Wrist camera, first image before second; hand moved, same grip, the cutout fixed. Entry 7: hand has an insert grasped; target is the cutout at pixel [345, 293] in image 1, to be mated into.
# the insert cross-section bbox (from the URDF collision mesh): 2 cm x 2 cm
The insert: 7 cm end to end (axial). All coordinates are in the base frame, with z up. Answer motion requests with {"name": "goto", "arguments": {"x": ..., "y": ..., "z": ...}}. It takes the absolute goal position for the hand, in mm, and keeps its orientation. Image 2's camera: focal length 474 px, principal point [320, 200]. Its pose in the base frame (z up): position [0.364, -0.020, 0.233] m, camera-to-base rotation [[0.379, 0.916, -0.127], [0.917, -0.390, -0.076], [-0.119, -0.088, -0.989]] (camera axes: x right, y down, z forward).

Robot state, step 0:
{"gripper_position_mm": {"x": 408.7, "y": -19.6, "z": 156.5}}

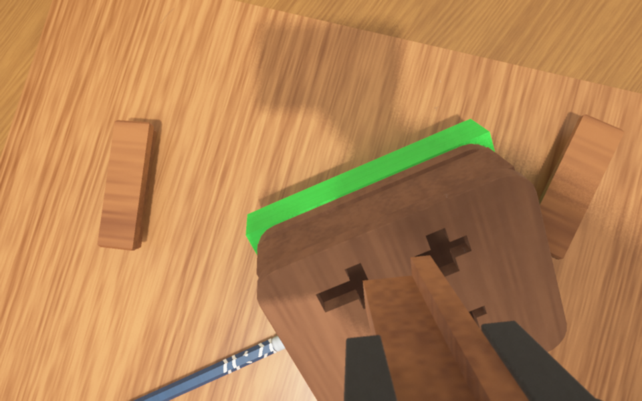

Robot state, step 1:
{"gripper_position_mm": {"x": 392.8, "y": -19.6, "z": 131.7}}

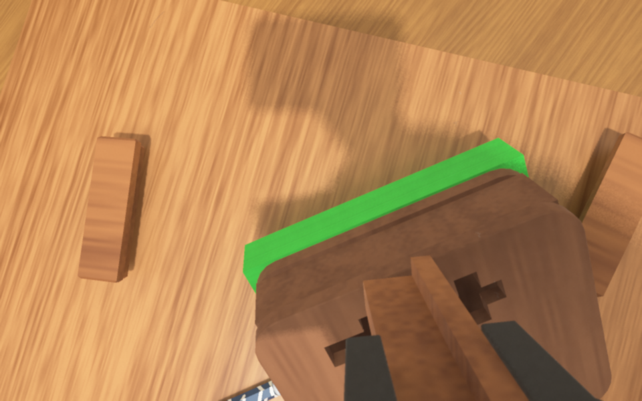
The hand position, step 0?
{"x": 408.7, "y": -19.6, "z": 156.5}
